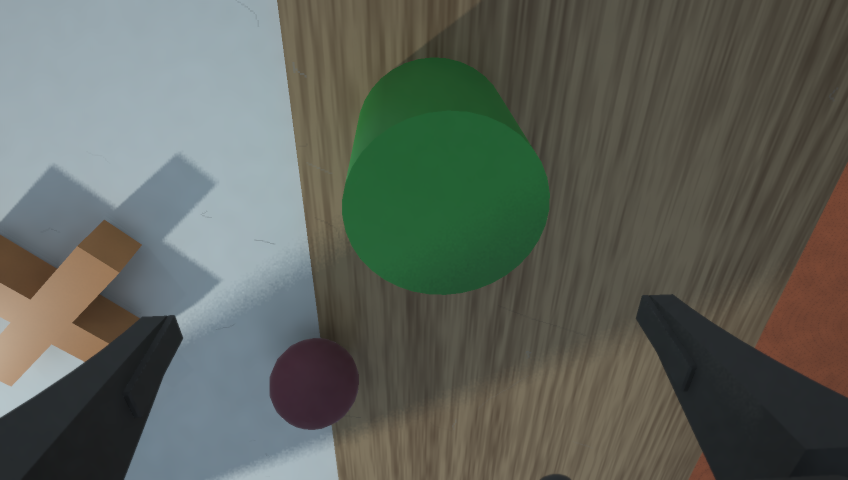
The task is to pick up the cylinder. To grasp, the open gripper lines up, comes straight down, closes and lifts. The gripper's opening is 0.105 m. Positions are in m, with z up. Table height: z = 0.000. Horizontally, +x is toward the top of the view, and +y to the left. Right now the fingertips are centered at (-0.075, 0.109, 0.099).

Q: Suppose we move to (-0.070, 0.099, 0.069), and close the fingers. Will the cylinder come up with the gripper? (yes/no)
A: no

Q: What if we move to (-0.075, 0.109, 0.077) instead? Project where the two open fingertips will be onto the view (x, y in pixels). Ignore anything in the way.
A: (210, 269) and (604, 254)

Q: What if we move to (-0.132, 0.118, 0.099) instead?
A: (200, 478) and (563, 459)
